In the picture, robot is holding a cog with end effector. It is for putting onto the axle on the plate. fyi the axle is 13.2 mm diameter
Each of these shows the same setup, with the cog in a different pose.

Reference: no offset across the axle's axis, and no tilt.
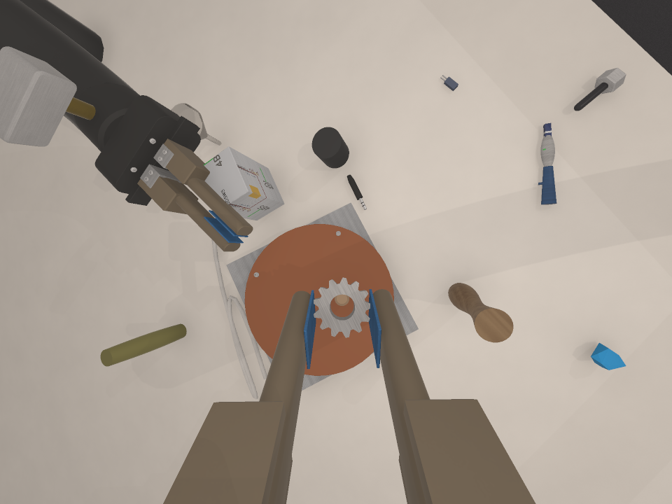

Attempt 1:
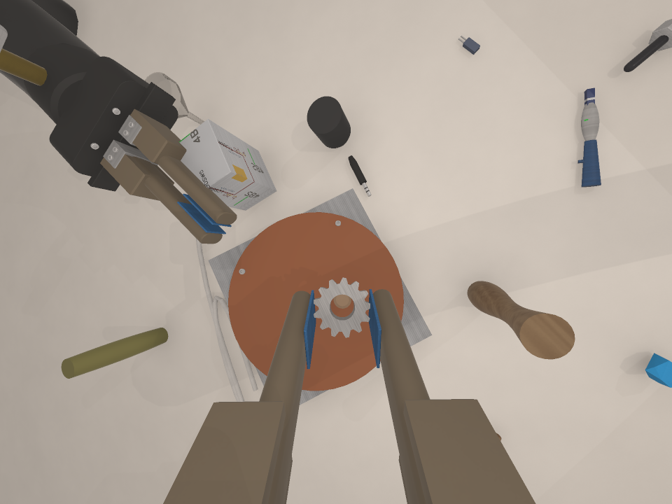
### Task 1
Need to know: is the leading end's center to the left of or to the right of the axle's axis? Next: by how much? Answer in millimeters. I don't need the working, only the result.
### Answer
0.3 mm left
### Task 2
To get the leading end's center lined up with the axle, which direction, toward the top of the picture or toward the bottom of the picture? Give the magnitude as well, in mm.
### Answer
1.7 mm up
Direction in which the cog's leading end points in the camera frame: [0.02, 0.12, 0.99]

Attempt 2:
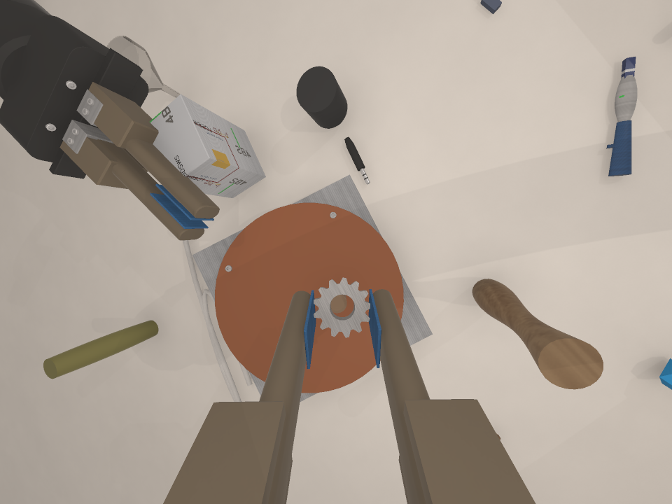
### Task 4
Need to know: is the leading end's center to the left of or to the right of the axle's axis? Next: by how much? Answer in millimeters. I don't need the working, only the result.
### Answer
3.3 mm right
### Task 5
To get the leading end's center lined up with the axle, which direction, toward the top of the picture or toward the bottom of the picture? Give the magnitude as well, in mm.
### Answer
1.0 mm down
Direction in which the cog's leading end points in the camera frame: [0.02, 0.12, 0.99]

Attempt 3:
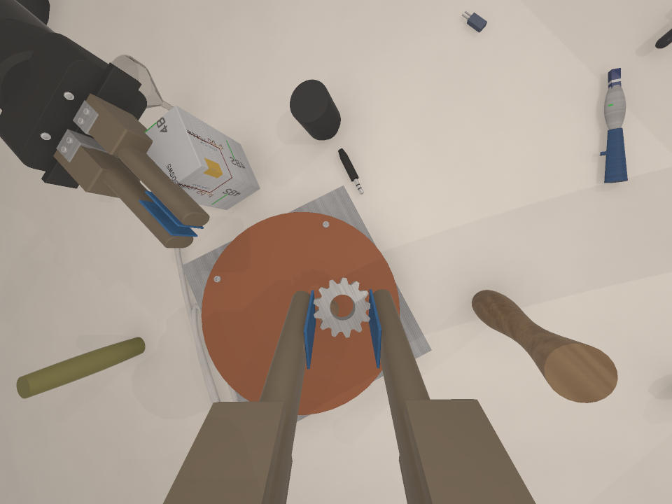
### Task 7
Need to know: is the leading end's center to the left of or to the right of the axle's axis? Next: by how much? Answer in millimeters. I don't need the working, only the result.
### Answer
8.6 mm right
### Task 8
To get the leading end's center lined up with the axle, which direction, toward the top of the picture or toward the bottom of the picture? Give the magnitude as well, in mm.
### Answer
5.4 mm down
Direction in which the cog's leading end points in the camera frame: [-0.03, 0.12, 0.99]

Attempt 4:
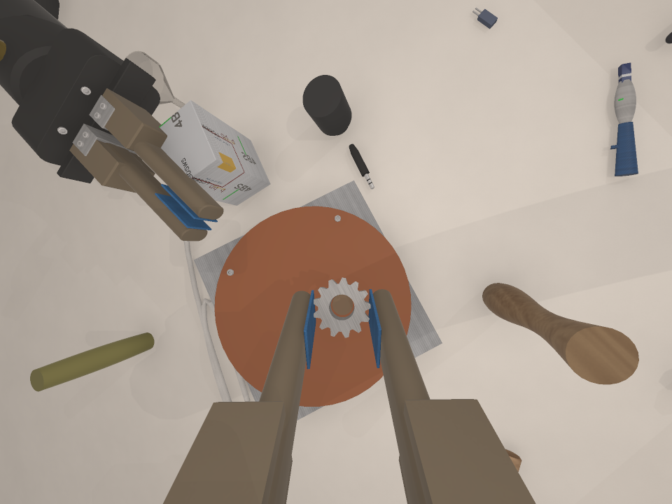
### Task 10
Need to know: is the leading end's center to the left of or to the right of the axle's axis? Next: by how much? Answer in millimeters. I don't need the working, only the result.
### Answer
0.1 mm left
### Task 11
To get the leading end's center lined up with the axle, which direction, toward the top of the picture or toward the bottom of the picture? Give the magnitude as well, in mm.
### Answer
0.1 mm down
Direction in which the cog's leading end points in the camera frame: [0.06, 0.12, 0.99]

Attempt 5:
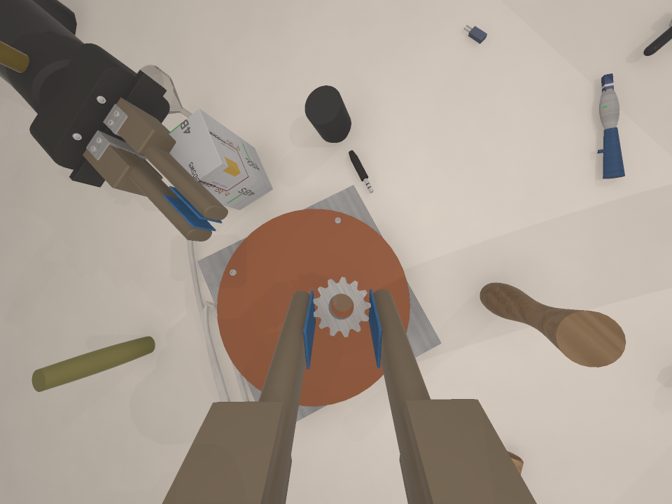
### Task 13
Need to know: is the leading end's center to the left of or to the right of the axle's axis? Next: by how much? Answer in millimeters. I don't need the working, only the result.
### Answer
0.0 mm
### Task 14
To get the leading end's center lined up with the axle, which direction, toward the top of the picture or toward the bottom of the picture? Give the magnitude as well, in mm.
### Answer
2.5 mm up
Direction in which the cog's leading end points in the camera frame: [0.09, 0.17, 0.98]

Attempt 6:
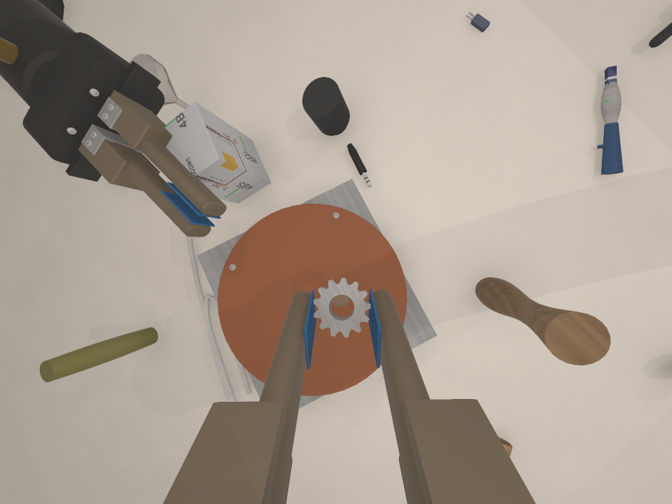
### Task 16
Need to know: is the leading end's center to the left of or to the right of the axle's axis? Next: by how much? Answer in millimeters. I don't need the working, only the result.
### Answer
1.4 mm right
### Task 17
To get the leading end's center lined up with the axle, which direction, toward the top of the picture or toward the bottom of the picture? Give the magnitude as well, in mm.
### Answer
4.3 mm up
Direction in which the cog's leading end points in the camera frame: [0.08, 0.12, 0.99]

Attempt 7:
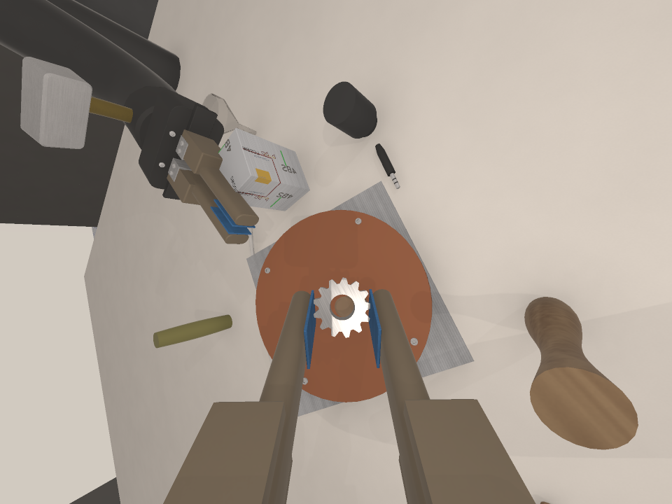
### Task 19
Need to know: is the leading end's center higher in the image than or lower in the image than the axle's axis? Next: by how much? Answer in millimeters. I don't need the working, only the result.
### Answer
1.3 mm higher
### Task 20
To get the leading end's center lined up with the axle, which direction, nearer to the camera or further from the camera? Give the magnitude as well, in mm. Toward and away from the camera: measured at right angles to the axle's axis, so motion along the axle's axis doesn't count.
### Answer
3.1 mm further
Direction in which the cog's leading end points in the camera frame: [0.02, 0.12, 0.99]
